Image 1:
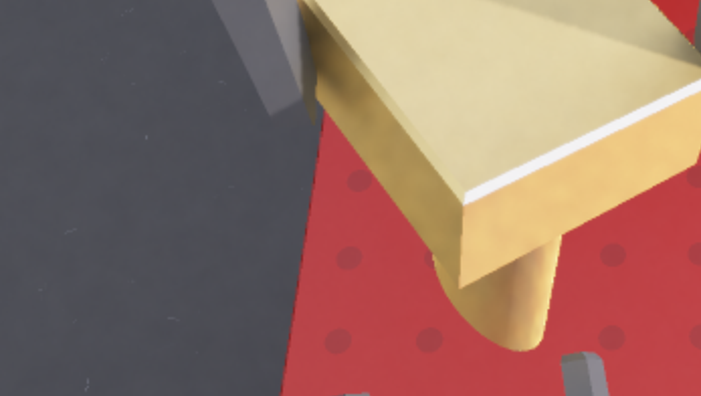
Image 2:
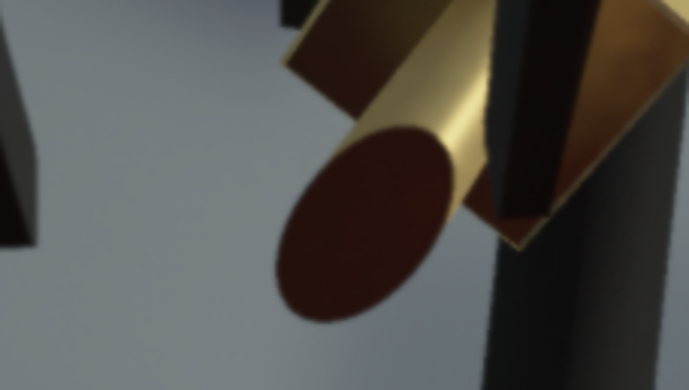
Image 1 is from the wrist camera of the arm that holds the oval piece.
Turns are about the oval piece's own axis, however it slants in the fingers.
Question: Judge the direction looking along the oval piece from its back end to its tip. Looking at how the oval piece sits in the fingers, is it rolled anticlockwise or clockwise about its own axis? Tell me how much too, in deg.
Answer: 31 degrees anticlockwise
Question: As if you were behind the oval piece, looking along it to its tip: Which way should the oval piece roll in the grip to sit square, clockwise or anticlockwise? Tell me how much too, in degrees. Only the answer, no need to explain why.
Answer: 31 degrees clockwise
